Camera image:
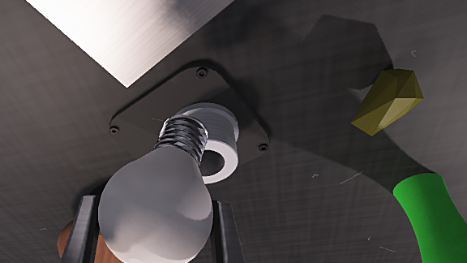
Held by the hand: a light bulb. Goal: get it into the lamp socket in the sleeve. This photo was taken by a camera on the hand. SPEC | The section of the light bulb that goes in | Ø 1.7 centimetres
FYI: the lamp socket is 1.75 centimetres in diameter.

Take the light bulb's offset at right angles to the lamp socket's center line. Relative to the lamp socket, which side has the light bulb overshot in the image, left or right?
Left

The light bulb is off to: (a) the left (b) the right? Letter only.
a

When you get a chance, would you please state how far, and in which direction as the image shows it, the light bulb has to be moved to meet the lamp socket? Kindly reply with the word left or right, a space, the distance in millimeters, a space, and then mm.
right 6.9 mm

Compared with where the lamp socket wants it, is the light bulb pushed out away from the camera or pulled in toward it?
Pulled in

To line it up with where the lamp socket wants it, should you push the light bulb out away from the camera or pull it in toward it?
Push out

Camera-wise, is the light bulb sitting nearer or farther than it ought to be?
nearer

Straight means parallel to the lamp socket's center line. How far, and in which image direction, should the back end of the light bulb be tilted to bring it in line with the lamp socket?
14° to the right

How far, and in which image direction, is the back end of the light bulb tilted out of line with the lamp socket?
14° to the left
